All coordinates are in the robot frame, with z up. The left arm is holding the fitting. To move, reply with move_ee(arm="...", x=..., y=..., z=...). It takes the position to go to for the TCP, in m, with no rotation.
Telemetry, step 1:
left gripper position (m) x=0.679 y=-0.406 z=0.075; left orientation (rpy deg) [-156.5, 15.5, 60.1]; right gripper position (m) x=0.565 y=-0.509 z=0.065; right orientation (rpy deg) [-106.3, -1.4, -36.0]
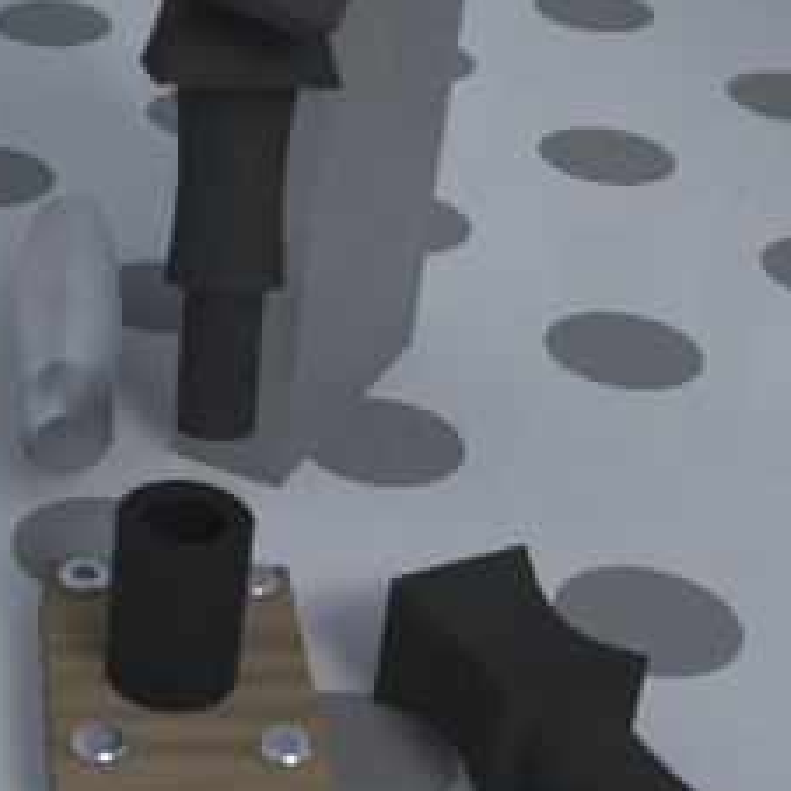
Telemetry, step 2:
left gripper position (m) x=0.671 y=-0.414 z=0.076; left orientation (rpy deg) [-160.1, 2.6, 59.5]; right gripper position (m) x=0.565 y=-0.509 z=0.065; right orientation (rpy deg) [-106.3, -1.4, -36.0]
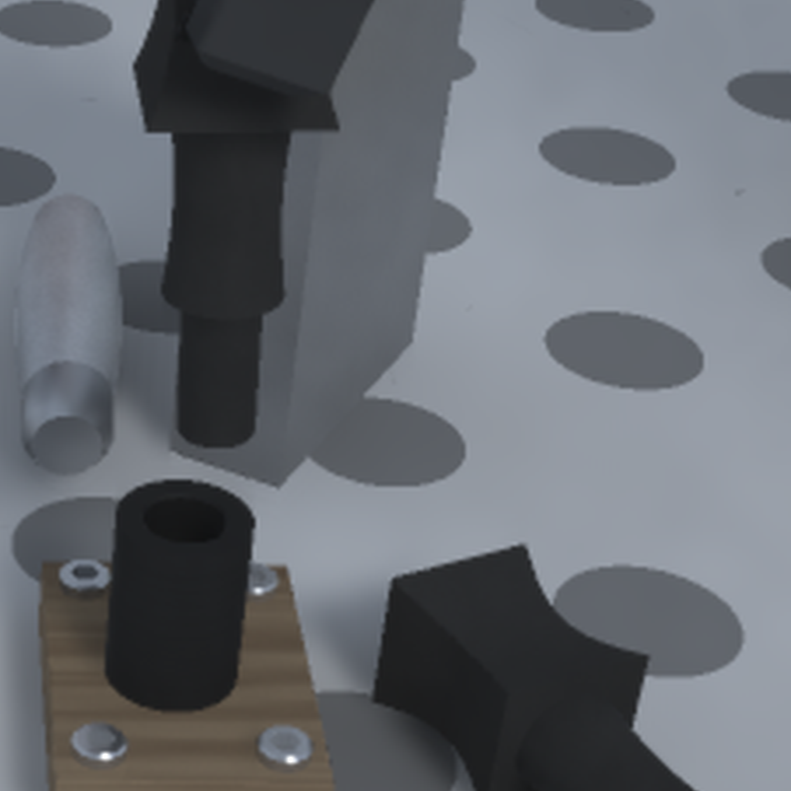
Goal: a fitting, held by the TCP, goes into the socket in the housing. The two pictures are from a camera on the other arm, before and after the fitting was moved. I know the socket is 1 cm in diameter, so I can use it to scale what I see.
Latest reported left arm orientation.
[-160.1, 2.6, 59.5]
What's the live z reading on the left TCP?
0.076
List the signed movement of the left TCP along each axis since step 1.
x=-0.008 y=-0.008 z=0.001
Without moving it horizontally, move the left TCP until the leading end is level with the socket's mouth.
move_ee(arm="left", x=0.671, y=-0.414, z=0.066)
